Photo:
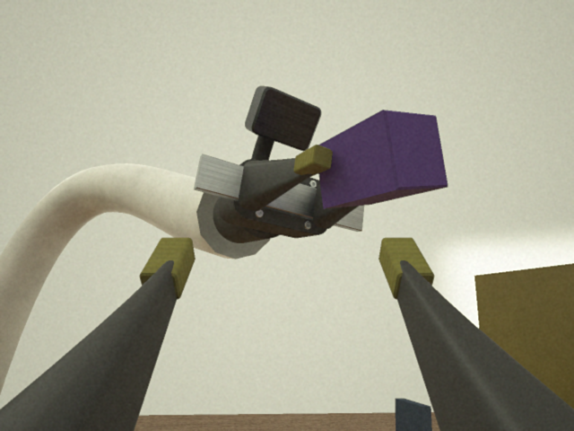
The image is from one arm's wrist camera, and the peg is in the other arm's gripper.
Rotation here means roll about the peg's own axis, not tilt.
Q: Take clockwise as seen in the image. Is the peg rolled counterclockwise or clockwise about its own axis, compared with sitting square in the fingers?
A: Counterclockwise
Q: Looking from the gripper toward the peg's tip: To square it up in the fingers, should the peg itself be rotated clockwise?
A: No
